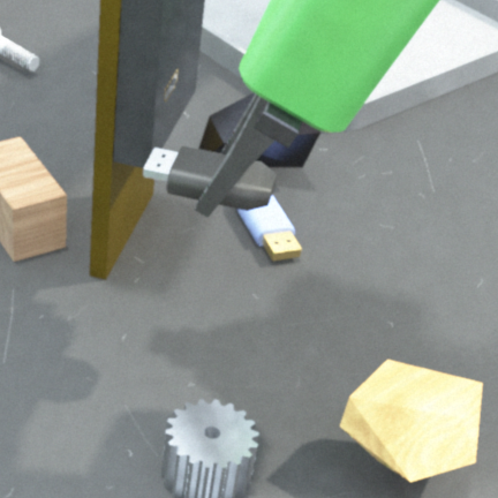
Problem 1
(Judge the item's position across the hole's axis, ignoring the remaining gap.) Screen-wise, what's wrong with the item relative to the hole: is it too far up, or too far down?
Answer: It's too far down on the screen.
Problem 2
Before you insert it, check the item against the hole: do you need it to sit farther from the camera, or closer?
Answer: Farther
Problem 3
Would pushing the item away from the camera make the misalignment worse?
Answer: No
